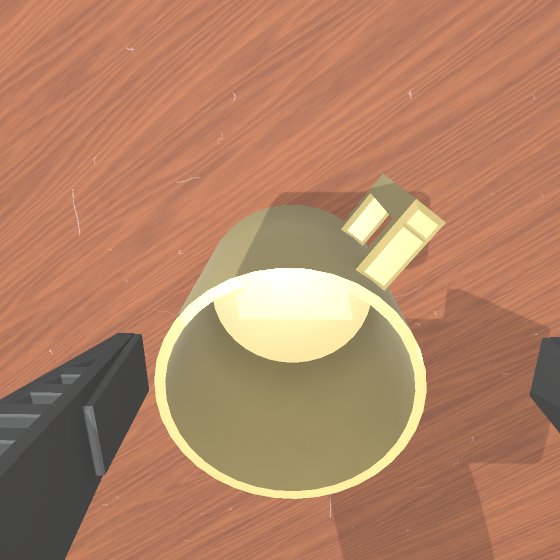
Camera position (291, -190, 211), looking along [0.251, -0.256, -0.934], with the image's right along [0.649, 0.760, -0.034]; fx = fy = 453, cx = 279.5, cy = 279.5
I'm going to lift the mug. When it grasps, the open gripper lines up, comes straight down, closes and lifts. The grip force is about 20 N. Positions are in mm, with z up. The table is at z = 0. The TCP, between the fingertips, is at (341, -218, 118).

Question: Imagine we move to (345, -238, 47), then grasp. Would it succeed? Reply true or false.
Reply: true

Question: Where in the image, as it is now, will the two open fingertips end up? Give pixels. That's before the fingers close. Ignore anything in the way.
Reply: (174, 301) and (405, 303)

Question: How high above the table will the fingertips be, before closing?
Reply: 47 mm

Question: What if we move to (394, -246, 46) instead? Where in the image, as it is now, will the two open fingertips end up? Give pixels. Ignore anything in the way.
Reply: (242, 392) and (455, 395)

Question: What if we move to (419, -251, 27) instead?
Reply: (274, 407) and (463, 409)

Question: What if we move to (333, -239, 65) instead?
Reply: (136, 298) and (394, 300)
